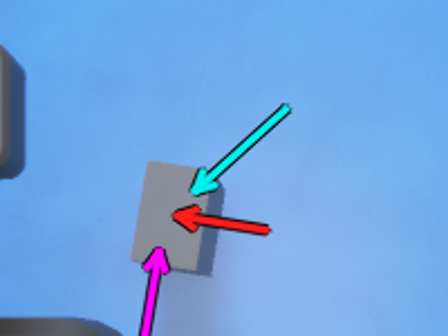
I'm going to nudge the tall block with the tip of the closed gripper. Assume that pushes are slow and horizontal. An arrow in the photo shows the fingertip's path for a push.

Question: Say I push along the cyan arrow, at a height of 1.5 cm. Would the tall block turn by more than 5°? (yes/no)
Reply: yes
